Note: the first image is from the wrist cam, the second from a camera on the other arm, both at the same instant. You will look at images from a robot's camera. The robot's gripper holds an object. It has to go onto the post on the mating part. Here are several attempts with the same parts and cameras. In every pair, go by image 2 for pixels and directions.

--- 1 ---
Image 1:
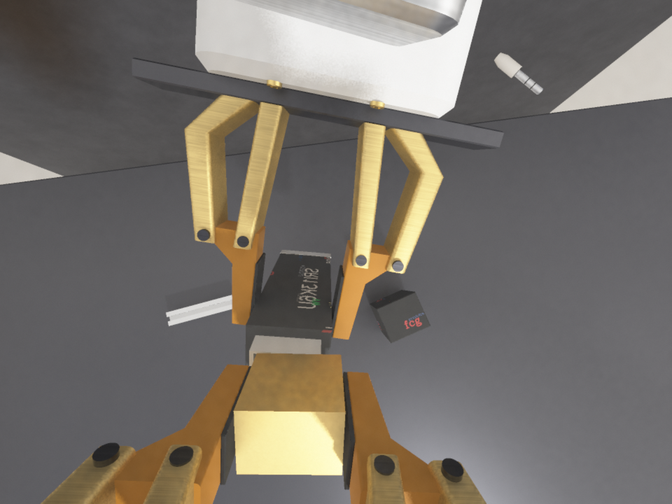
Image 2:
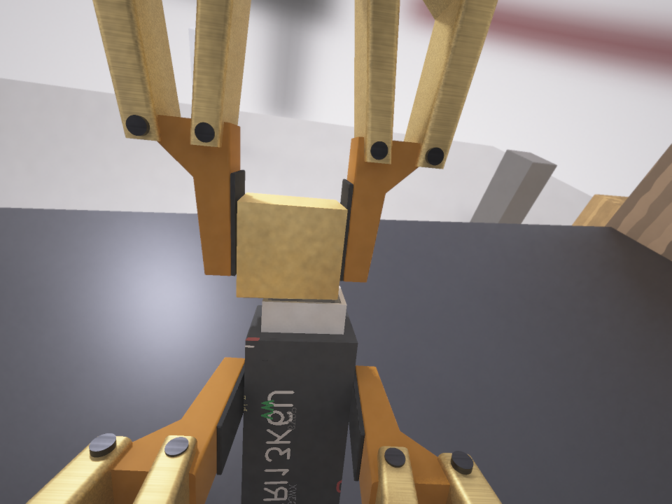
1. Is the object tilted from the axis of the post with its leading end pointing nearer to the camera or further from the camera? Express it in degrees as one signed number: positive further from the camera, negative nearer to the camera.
3

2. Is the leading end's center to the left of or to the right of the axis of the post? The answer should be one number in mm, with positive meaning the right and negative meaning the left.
-5.6

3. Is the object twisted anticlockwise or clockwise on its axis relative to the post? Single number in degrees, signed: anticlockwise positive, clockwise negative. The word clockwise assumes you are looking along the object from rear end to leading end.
3

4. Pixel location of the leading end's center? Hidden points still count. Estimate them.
(288, 285)

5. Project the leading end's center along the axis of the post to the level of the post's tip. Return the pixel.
(287, 291)

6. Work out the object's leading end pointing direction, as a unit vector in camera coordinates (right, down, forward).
[-0.10, 0.95, 0.28]

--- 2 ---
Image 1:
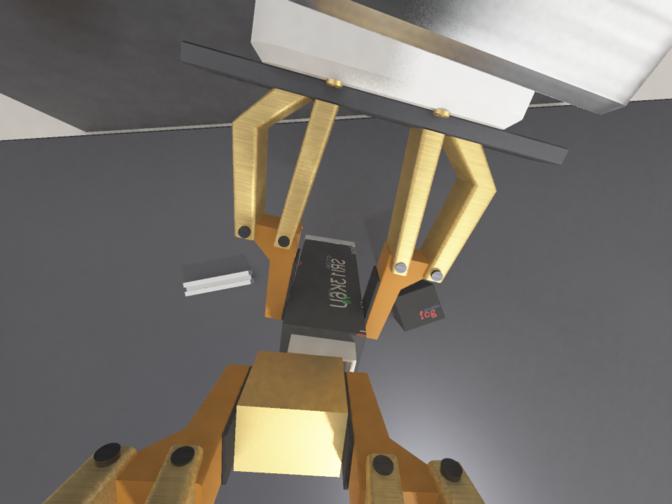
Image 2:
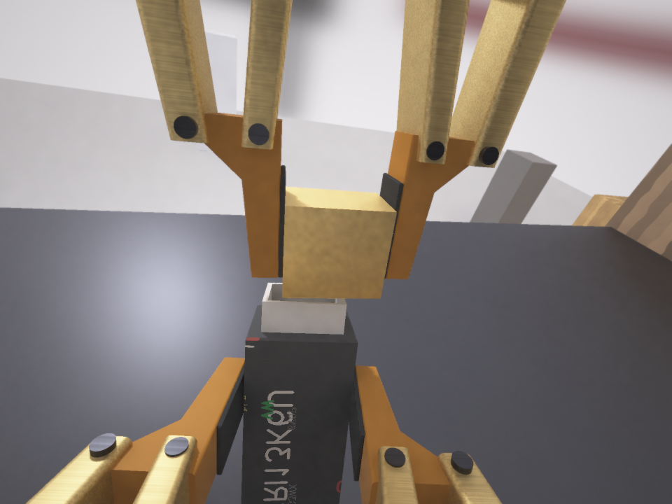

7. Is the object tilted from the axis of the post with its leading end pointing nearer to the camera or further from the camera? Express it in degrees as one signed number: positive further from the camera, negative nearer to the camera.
11

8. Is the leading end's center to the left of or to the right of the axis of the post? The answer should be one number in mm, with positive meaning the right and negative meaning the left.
7.3

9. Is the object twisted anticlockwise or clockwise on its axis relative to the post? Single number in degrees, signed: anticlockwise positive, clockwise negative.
3

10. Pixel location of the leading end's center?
(328, 281)

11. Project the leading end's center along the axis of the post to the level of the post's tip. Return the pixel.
(327, 294)

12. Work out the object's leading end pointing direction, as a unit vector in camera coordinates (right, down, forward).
[-0.10, 0.91, 0.41]

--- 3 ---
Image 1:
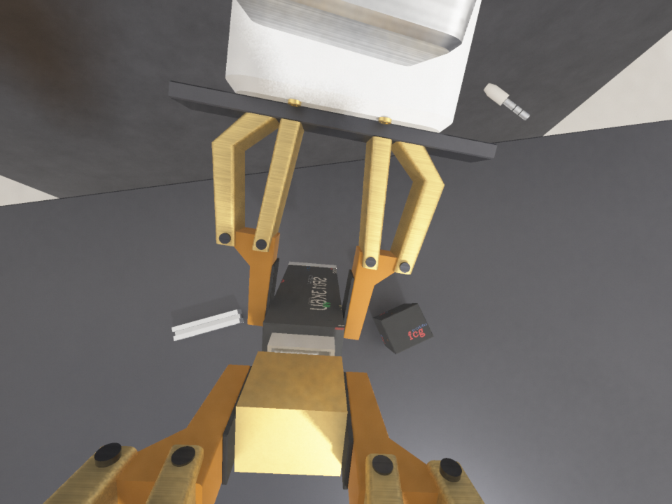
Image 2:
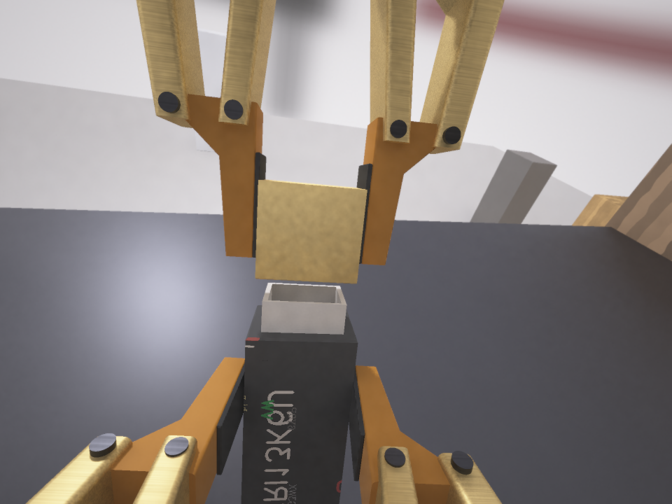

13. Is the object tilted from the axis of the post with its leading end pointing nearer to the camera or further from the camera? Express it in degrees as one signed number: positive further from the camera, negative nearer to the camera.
0

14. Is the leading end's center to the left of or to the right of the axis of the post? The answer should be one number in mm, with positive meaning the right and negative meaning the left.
0.0

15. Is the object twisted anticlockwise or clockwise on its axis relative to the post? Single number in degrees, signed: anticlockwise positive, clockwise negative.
0

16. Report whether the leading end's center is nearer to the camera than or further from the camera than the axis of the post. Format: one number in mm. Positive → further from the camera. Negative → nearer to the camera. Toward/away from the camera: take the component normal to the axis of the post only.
0.0

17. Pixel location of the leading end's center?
(306, 271)

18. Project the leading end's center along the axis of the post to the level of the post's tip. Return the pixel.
(304, 293)

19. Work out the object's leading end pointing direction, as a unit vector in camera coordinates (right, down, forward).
[-0.09, 0.97, 0.22]

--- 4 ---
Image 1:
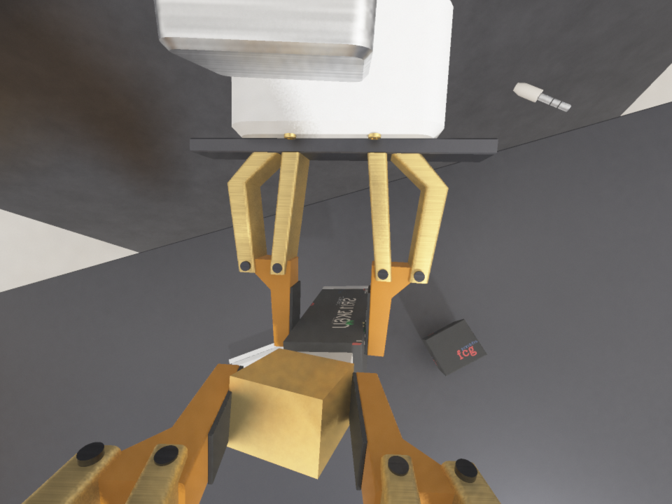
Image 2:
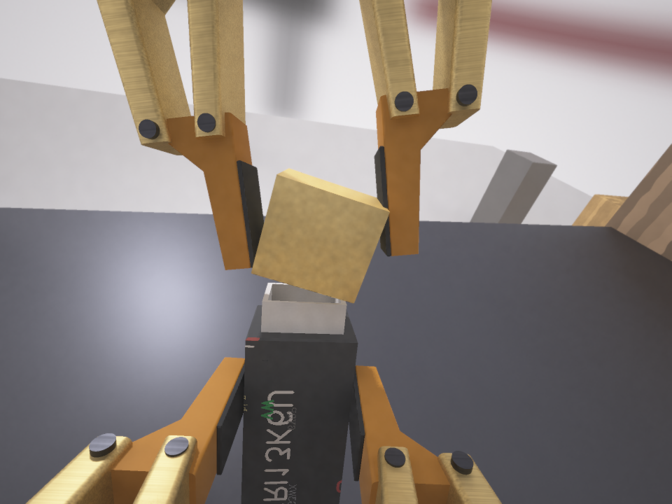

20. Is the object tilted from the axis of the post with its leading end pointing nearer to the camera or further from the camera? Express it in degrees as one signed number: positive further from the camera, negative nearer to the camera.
7

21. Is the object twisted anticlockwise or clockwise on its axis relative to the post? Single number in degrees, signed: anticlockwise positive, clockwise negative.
-5

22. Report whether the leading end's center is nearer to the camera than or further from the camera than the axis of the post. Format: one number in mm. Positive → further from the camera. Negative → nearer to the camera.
-4.9

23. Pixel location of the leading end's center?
(306, 274)

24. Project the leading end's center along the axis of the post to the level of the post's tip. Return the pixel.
(304, 298)

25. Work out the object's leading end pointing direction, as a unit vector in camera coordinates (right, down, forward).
[-0.31, 0.90, 0.31]

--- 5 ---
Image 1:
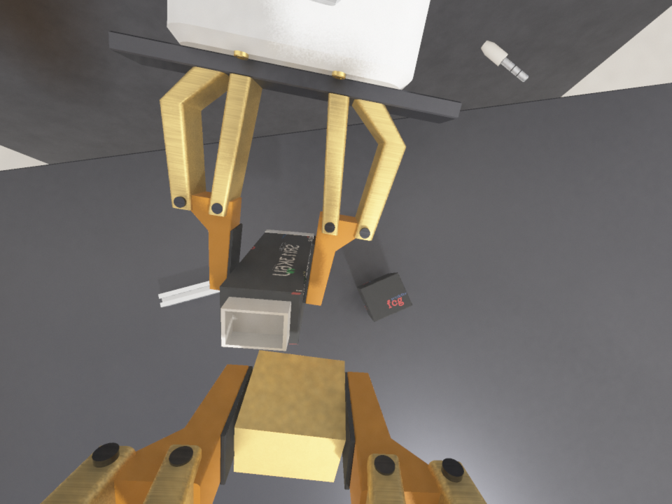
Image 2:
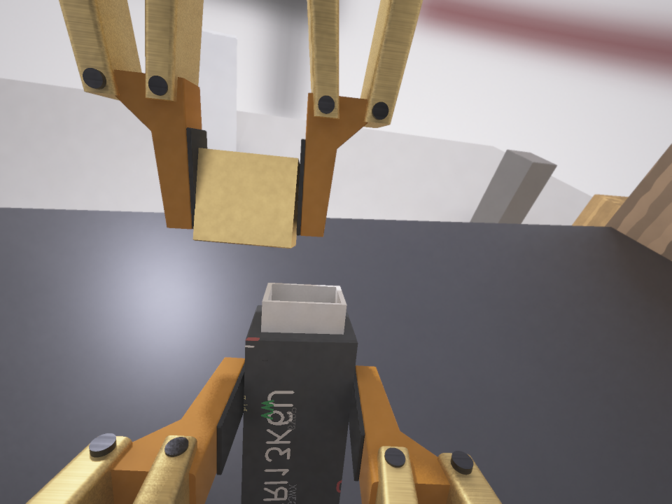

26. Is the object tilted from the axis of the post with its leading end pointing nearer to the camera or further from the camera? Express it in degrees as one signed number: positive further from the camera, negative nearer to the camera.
-10

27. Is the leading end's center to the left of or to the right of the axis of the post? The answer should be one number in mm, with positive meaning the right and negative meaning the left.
-18.6

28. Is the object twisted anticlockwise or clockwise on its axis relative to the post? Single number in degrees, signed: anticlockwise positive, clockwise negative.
-4

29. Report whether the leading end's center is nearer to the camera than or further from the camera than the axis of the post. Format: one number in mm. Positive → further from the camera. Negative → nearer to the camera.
9.8

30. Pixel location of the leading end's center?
(249, 243)

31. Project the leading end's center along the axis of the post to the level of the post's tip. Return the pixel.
(248, 281)

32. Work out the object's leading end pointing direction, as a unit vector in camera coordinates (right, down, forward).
[-0.09, 0.99, 0.05]
